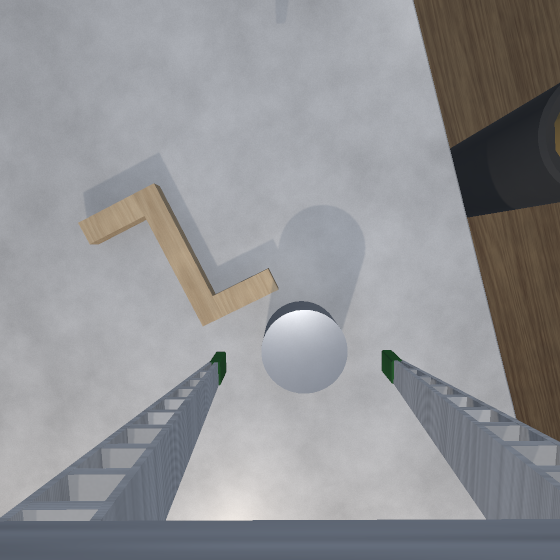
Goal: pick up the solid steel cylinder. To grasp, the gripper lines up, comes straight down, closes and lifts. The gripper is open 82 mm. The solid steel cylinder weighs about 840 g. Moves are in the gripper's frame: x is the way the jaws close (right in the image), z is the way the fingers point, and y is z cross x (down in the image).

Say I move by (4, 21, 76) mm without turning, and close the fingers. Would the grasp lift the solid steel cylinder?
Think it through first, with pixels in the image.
Open fingertips: (249, 351) and (354, 350)
Their height above the table: 15 mm
Way in: clear.
The fingers overlap it by 21 mm from their tips.
Width at the pads: 60 mm
Once gripped, the pads press on it about 5° from head-on.
Weight: about 840 g
Center of mass: (302, 344), 6 mm horizontally from the middle of where it's gripped
The pads can hold that.
Answer: Yes
